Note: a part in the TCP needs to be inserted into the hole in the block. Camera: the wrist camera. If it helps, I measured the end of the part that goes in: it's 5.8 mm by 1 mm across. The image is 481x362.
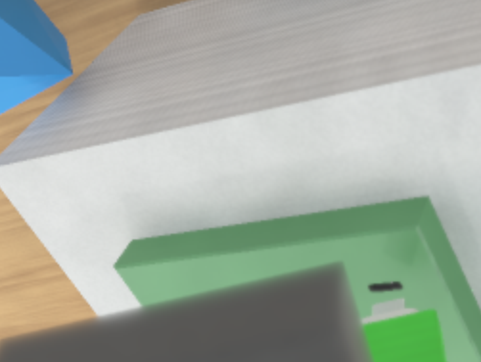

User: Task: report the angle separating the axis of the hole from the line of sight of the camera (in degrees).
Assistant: 48
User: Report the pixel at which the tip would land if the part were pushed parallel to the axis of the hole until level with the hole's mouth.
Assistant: [394, 286]
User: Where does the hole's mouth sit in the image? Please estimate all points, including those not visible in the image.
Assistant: [385, 287]
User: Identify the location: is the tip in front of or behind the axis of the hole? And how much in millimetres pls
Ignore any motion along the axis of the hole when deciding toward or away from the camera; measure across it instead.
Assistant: 1.1 mm in front
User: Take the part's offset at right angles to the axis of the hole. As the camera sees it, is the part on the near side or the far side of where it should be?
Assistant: the near side
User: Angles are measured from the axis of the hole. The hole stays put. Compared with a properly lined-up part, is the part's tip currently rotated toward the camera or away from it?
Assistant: The tip is rotated 18° away from the camera.
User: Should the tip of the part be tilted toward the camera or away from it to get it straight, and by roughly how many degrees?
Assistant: Toward the camera, 18°
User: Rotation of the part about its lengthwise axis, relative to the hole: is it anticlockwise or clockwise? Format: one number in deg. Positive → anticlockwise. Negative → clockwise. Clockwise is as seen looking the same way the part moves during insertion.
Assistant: -7
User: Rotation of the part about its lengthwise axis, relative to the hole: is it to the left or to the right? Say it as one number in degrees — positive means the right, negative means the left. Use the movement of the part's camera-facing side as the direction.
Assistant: 7
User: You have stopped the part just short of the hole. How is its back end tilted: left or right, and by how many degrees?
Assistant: Right, 13°
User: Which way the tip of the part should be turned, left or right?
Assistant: It should be turned to the right.
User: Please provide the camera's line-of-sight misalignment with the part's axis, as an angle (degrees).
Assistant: 34
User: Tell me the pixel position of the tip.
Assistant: [388, 303]
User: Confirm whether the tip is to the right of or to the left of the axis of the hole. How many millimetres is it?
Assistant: 1.6 mm right
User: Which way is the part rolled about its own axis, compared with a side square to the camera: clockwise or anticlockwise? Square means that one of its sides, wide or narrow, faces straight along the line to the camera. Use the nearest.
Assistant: anticlockwise
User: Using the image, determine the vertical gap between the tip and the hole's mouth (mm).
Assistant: 4.3
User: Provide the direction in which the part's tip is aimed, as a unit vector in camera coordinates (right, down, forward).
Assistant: [-0.04, -0.41, 0.91]
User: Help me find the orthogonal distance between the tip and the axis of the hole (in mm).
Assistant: 1.9
